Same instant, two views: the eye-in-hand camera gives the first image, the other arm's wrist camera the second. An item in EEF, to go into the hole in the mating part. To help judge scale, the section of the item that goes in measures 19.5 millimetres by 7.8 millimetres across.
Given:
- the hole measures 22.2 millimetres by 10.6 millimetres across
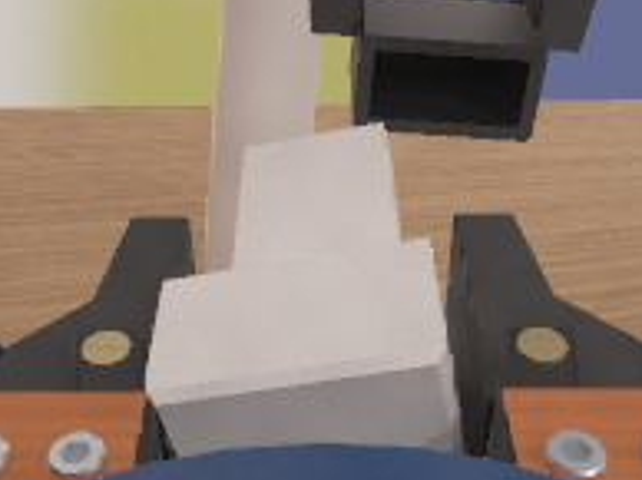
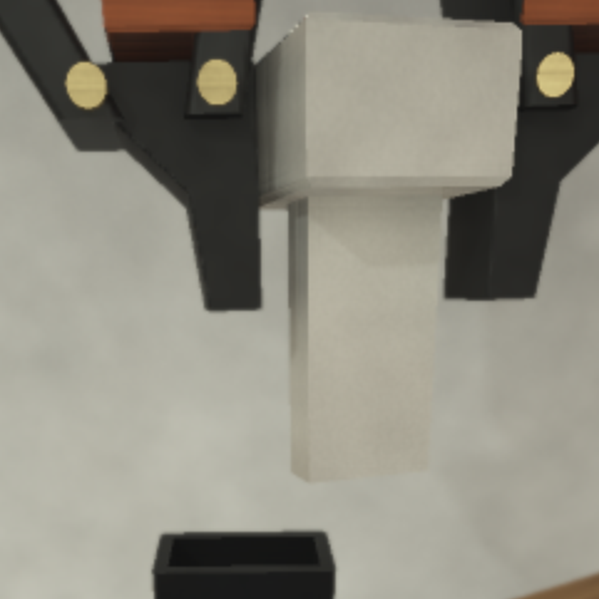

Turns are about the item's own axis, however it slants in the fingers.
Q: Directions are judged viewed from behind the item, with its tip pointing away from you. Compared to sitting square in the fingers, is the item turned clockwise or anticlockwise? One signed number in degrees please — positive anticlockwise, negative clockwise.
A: 11.2
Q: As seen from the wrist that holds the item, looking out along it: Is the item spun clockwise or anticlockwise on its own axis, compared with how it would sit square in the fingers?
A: anticlockwise
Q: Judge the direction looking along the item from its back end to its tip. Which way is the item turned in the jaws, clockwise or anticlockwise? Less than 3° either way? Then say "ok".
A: anticlockwise
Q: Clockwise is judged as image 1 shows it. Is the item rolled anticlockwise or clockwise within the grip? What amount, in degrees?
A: anticlockwise, 11.2°
